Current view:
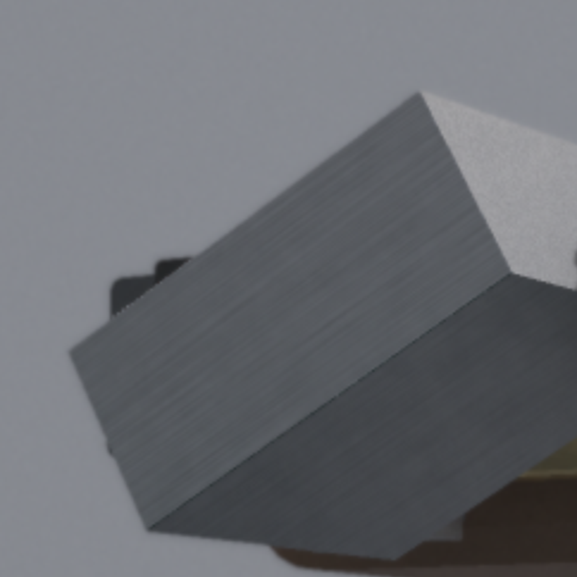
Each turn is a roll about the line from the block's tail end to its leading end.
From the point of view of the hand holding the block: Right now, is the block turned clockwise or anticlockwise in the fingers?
Clockwise
